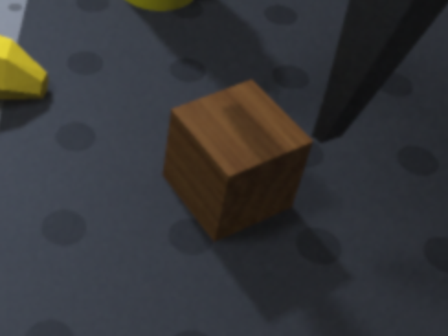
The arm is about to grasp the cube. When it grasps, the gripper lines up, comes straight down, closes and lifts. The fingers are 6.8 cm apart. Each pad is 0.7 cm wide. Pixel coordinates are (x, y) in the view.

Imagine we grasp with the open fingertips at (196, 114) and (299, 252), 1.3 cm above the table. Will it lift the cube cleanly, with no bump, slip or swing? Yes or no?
Yes
